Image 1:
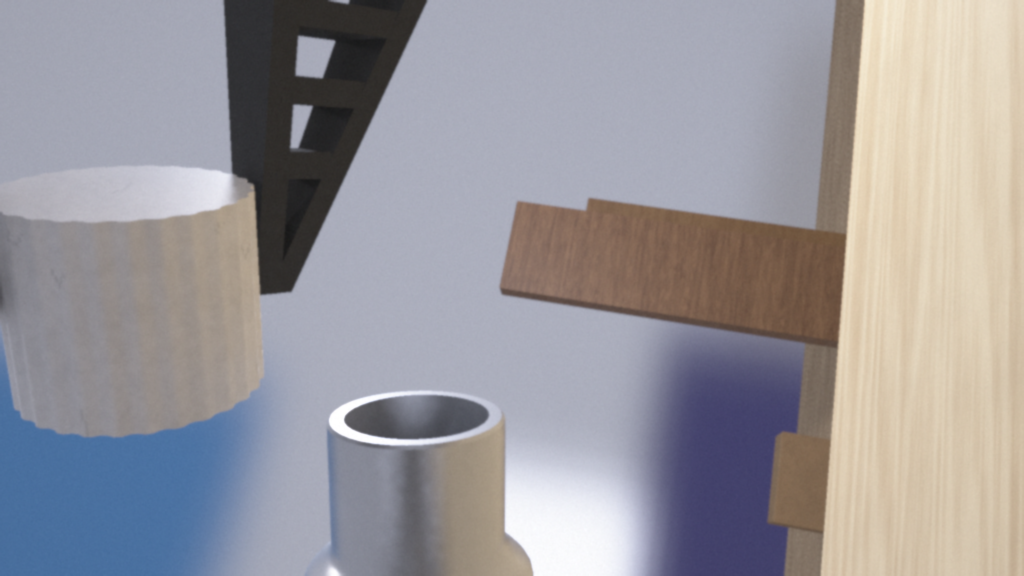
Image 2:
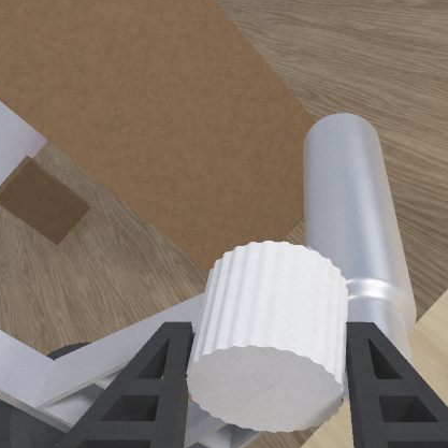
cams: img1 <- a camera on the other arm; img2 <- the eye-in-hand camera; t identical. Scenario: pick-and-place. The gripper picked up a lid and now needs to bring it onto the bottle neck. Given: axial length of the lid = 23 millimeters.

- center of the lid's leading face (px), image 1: (145, 380)
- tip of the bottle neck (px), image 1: (416, 415)
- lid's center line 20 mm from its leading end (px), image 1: (127, 213)
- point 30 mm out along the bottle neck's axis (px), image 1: (411, 139)
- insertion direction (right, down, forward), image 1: [0.00, 0.99, 0.16]
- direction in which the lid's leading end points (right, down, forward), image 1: [-0.05, 0.94, 0.33]
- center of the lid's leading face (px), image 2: (277, 290)
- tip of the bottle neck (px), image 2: (368, 376)
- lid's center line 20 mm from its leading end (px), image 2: (265, 379)
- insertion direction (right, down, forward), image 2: [0.04, -0.64, 0.77]
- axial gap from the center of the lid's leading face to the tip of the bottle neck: 2.5 mm
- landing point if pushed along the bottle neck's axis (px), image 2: (277, 282)
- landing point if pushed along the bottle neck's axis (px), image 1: (146, 400)
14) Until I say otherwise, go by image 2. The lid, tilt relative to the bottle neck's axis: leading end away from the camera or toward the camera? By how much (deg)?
toward, 9 degrees
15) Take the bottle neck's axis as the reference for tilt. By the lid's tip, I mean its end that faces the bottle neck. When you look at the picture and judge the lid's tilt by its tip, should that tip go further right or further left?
The tip should go further left.
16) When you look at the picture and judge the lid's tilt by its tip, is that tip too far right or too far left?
The tip is too far right.
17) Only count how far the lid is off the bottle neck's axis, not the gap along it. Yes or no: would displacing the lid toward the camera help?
No
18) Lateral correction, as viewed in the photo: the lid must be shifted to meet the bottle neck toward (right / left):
Right
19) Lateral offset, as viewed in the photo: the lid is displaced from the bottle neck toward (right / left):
Left
